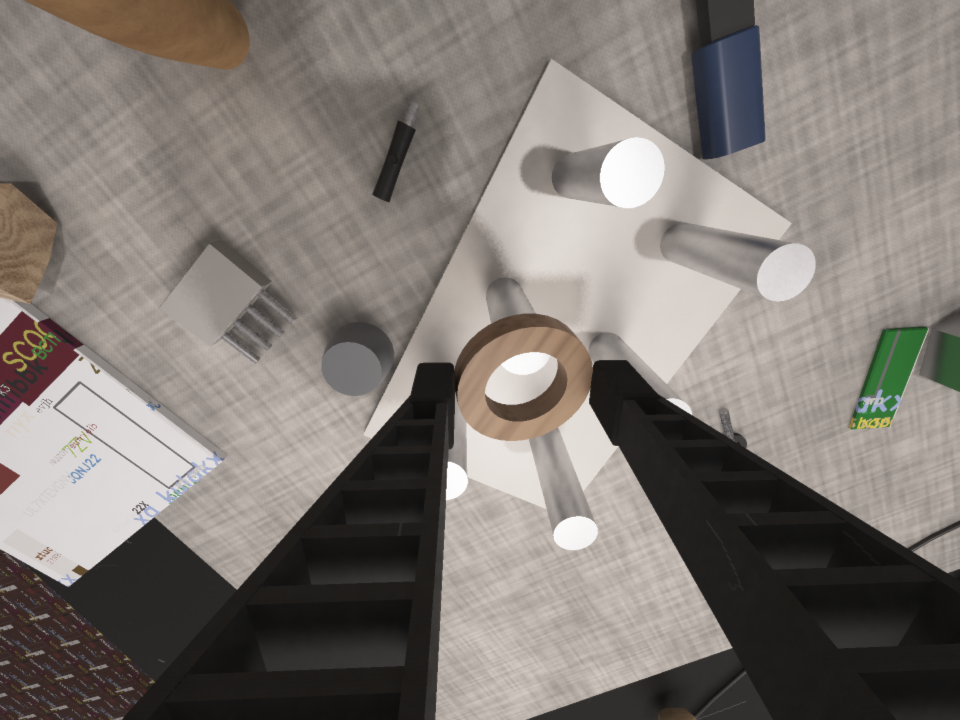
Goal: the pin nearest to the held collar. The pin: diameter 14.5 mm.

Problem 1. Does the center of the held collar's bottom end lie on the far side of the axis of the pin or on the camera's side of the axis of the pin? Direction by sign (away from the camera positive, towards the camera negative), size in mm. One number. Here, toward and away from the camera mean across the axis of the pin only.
3
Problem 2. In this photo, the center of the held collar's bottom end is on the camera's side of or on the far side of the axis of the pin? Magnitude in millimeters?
3 mm to the far side
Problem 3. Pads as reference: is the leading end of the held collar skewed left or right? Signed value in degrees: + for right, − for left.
-9
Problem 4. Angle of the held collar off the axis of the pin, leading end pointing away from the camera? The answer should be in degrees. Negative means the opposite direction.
-12
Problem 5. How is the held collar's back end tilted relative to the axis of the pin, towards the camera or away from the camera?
away
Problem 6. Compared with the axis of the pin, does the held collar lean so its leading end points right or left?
left
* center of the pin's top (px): (524, 349)
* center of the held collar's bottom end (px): (518, 372)
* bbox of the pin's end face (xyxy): [497, 323, 551, 374]
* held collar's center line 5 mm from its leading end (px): (524, 384)
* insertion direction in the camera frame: [-0.04, -0.40, 0.92]
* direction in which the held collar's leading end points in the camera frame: [-0.19, -0.53, 0.82]
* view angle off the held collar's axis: 38°
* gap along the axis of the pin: 5 mm
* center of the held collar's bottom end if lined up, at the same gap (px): (527, 357)
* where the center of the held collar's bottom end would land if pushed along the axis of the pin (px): (516, 364)
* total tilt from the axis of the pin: 13°
